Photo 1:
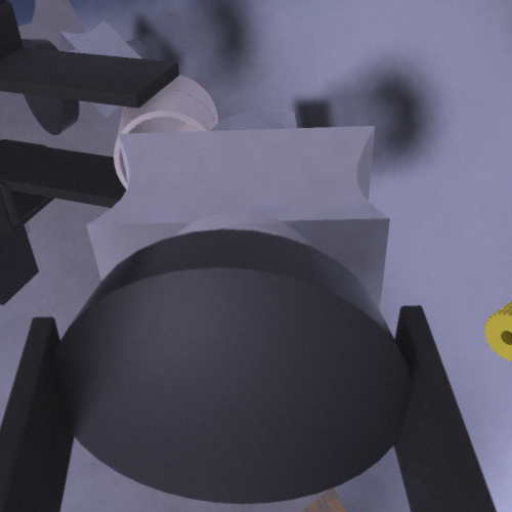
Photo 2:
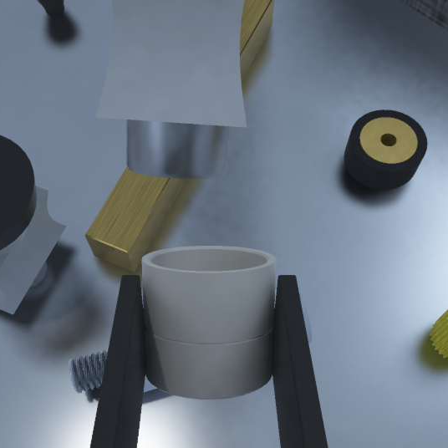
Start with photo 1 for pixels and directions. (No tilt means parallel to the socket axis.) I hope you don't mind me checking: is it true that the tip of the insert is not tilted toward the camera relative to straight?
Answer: No

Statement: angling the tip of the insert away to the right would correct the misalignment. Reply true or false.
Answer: false

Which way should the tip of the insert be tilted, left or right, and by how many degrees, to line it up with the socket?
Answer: Left, 5 degrees

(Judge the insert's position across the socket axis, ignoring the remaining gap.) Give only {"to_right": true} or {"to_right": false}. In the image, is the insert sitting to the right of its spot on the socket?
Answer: {"to_right": true}

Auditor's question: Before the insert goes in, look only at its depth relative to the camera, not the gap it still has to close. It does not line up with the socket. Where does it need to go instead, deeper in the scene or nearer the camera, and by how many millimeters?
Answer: Deeper in the scene, 9.1 mm

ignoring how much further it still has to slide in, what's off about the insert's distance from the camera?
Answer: it's too close
